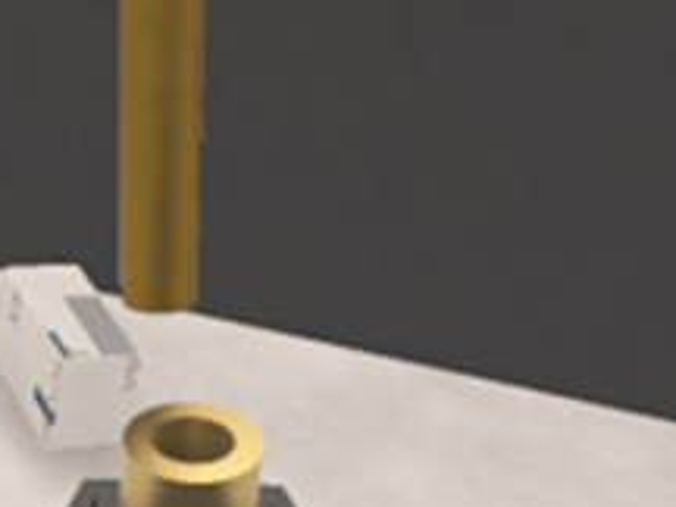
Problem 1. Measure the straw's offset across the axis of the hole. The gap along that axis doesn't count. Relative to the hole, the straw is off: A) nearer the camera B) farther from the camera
B
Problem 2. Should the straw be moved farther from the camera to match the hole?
No
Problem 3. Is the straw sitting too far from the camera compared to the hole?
Yes
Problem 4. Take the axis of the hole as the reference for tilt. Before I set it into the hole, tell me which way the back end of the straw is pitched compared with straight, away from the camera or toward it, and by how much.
Away from the camera by 8.0°
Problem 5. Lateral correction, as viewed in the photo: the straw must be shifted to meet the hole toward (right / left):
Right
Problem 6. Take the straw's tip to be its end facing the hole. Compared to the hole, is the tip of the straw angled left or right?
Right.
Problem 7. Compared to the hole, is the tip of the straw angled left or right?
Right.
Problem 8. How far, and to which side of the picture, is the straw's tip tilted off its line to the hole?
2.3° to the right
